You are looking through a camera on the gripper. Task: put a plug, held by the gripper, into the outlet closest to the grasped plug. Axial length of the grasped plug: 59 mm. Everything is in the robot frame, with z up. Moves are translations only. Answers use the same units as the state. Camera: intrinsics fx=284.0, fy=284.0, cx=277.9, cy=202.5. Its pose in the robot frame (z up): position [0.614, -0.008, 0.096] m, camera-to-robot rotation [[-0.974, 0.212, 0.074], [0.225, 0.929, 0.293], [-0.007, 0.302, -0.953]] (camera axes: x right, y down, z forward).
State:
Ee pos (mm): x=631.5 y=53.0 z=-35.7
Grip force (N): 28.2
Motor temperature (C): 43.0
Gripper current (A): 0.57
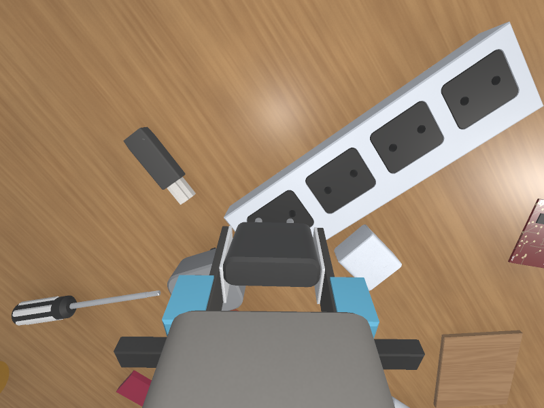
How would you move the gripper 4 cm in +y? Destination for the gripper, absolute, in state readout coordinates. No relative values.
x=631.5 y=93.0 z=-35.7
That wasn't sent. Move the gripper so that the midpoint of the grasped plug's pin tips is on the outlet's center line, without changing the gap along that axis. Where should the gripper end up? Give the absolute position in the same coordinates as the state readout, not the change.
x=629.3 y=59.4 z=-35.7
